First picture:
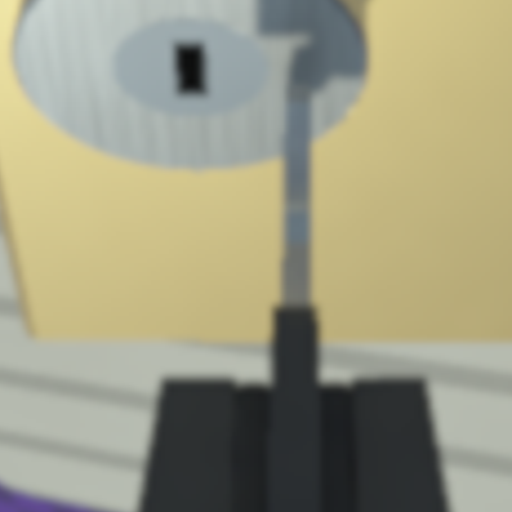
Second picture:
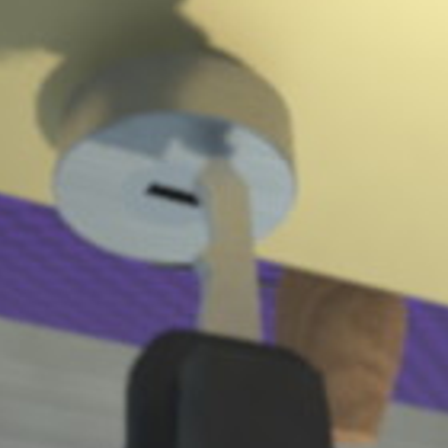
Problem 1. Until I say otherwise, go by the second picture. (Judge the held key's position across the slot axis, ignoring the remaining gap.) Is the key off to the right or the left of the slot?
It's off to the right.
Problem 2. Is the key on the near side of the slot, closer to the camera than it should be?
Yes
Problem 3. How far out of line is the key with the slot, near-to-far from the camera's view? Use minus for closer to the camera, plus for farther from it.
-7.4 mm
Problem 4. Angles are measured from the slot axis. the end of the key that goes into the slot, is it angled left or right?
left
